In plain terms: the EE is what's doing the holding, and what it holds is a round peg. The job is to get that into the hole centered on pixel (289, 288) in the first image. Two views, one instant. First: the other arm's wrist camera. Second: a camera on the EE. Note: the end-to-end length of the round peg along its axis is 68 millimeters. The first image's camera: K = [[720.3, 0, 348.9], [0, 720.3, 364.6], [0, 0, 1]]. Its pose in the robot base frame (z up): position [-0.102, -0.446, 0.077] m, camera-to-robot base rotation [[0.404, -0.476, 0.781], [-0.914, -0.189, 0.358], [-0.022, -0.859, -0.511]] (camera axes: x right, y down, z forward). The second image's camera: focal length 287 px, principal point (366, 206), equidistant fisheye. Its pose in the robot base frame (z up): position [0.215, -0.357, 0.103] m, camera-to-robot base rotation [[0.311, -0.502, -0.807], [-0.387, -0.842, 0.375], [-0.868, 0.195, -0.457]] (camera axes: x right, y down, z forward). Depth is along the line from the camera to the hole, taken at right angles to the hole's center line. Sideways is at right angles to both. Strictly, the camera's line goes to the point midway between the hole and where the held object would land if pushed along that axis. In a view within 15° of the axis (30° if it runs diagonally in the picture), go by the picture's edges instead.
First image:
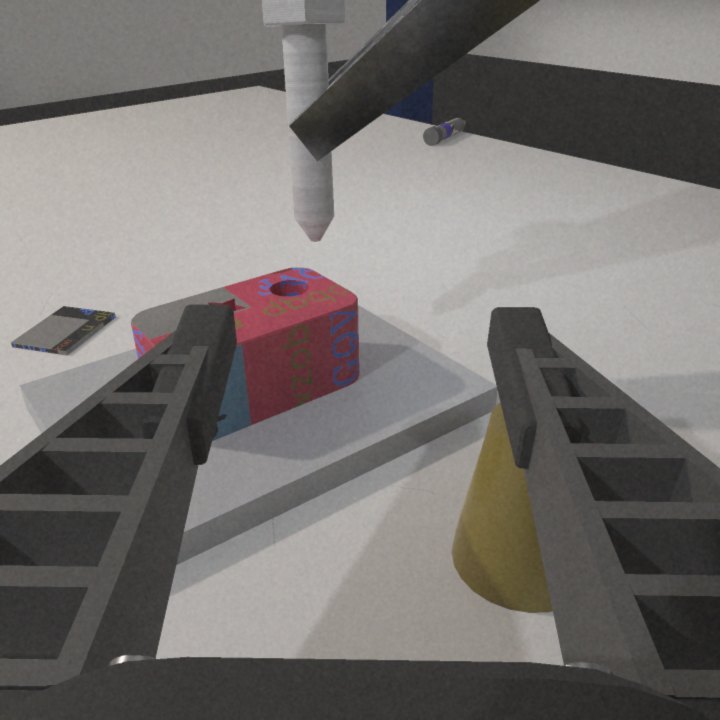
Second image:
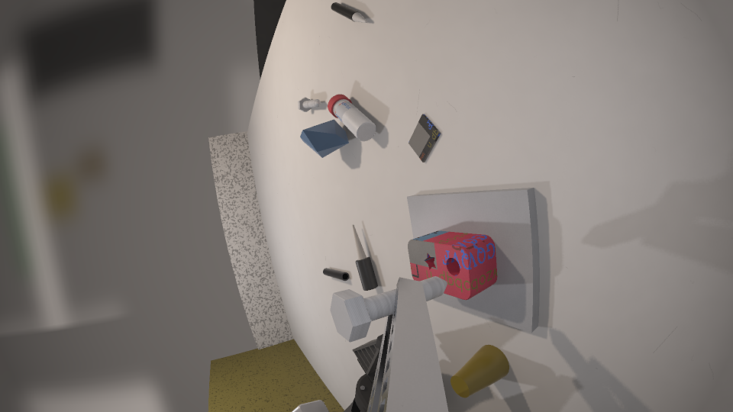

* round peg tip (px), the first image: (315, 240)
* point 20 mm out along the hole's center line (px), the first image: (284, 225)
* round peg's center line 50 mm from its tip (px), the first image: (305, 58)
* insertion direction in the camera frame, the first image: [0.02, 0.86, 0.51]
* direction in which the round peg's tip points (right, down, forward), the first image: [0.04, 0.91, 0.40]
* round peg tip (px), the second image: (445, 283)
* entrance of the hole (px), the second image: (453, 266)
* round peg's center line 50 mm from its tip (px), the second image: (373, 308)
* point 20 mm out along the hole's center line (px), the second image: (429, 277)
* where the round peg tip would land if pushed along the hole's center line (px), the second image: (462, 274)
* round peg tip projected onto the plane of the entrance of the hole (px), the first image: (317, 285)
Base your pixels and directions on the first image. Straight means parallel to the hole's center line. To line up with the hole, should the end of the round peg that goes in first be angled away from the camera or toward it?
away
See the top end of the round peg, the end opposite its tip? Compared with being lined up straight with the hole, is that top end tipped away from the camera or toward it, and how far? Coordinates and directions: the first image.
Away from the camera, 7 degrees.
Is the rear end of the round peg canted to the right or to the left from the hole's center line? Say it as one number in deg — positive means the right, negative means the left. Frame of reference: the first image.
0
